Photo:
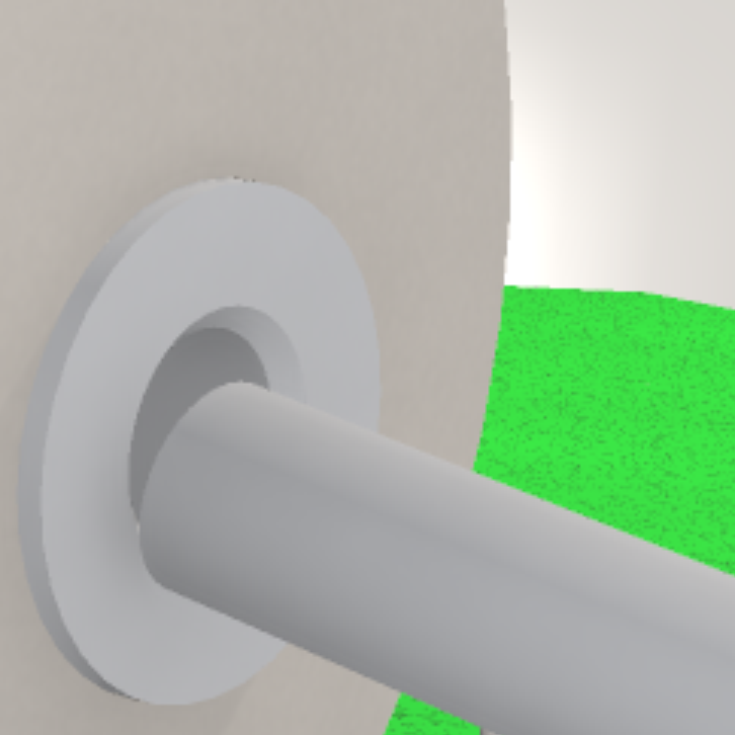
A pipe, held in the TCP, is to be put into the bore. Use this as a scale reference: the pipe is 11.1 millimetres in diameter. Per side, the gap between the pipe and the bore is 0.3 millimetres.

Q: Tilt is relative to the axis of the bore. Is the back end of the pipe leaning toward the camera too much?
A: No
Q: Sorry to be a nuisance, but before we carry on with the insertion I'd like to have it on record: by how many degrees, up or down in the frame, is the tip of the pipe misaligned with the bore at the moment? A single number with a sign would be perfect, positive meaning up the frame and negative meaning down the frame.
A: +8°
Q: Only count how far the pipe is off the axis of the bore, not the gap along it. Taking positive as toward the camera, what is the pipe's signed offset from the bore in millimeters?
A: +2.7 mm
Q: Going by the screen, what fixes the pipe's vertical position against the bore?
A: Bring it higher
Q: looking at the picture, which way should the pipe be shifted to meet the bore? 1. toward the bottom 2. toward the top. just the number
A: 2
